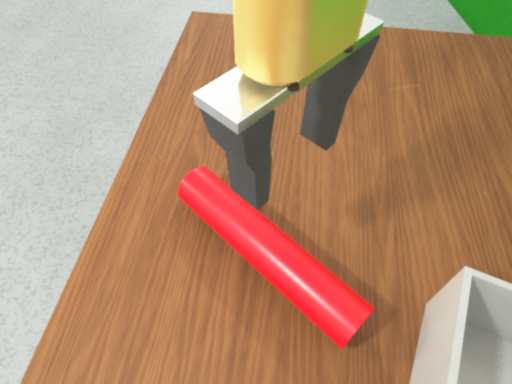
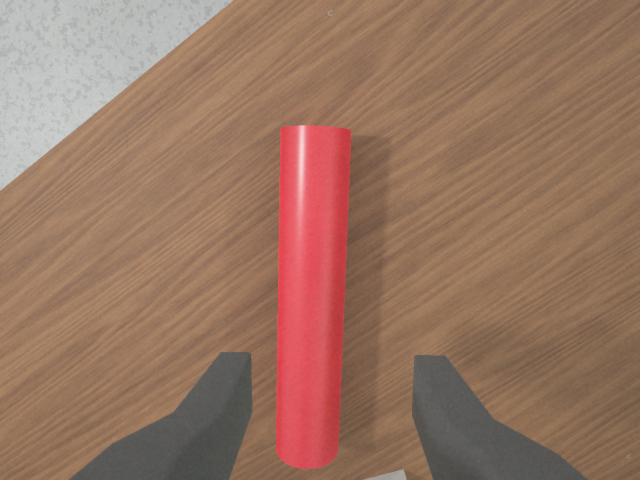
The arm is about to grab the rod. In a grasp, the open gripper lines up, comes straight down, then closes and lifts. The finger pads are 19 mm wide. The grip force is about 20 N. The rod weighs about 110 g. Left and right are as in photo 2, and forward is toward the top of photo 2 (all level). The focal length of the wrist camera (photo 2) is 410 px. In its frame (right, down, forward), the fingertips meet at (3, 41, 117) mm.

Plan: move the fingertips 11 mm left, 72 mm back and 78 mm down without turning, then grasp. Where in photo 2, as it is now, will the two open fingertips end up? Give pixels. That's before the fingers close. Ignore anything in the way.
(263, 438) and (355, 440)

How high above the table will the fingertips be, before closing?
17 mm

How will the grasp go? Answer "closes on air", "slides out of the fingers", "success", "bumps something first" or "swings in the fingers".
success
